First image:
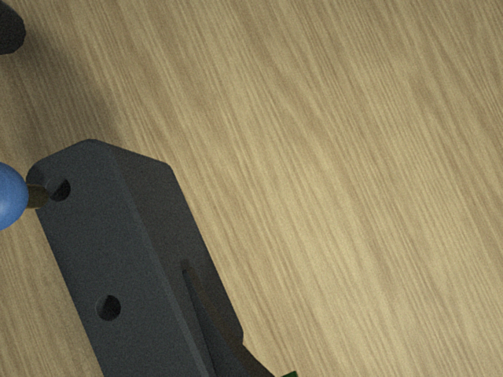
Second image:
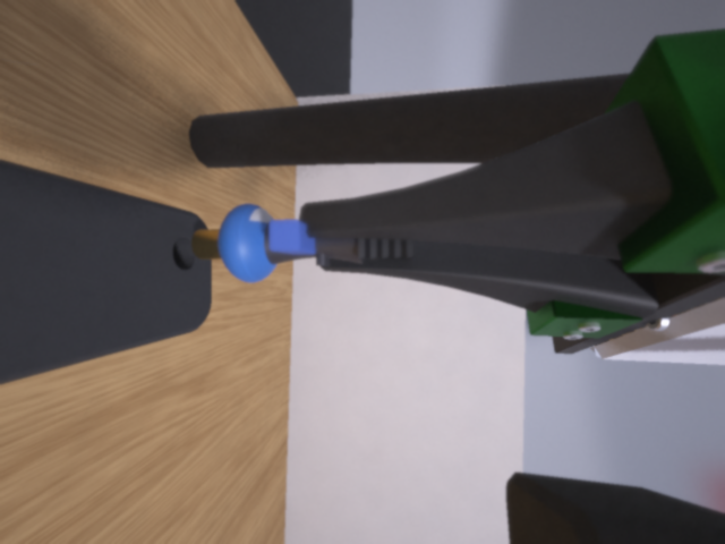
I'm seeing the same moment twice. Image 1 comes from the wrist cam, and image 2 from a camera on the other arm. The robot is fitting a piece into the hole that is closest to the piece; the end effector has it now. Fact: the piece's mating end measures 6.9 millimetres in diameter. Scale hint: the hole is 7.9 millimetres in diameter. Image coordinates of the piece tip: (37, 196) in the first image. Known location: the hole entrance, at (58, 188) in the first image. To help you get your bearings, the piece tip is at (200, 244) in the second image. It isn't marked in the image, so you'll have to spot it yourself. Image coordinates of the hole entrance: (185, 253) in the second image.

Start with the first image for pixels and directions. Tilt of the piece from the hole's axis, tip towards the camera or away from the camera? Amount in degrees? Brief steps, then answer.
If it were straight, the piece would be seen about 46° from end-on
It's seen about 47° from end-on
Its rear end leans 47 - 46 = 1° away from the camera, so its tip points towards the camera
So: 1 degree towards
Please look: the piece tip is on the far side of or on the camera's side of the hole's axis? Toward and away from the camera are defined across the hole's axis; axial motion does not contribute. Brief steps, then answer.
The first image: tip at (37, 196), hole at (58, 188)
The second image: tip at (200, 244), hole at (185, 253)
Let g be the gap along the axis, d the offset away from the first image's camera, and s the offset downward in the first image
s ≈ 2.4 mm
In the first image it looks 4.3 mm out along the axis: 0.68 g + 0.73 d - 0.01 s = 4.3
In the second image it looks -2.0 mm across the axis (down is positive): -0.88 d - 0.47 s = -2.0
Solving: g = 5.3 mm, d = 1.0 mm
So: Far side
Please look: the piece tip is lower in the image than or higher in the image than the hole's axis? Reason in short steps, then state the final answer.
Tip at (37, 196), hole at (58, 188)
Gap along the axis ≈ 5.4 mm
Pushed straight in, it lands at (54, 196)
Its miss has a component of 7.7 px down in the image
Scale that way ≈ 3.18 px/mm
Offset = 7.7 / 3.18 = 2.4 mm
So: Lower
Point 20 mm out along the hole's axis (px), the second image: (264, 252)
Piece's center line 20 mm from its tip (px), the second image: (283, 242)
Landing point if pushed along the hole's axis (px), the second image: (179, 245)
